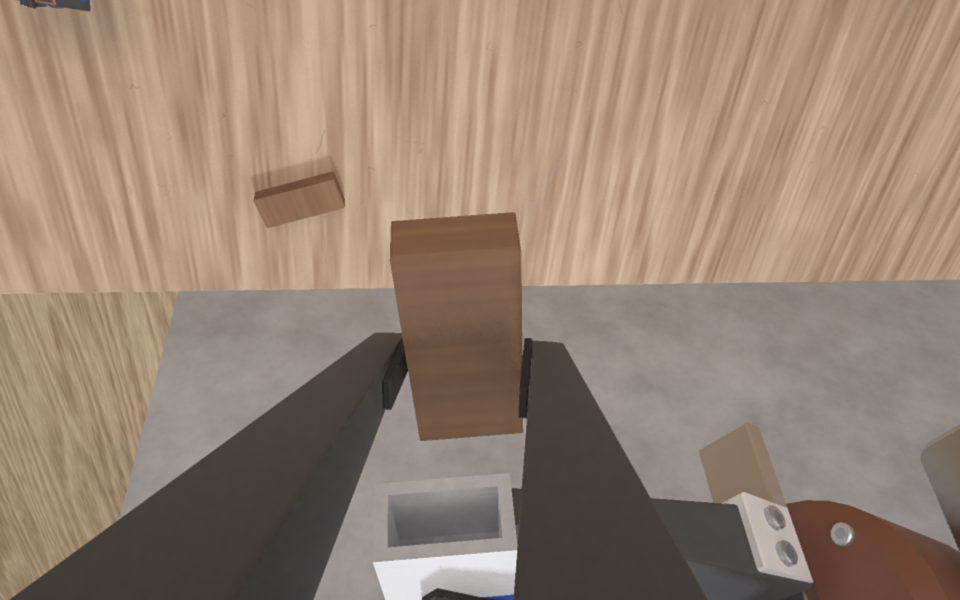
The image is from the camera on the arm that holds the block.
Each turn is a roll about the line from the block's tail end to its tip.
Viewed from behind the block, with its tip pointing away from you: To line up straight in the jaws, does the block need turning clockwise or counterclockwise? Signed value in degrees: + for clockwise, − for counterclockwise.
9
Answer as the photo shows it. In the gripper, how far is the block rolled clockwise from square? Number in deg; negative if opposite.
-9
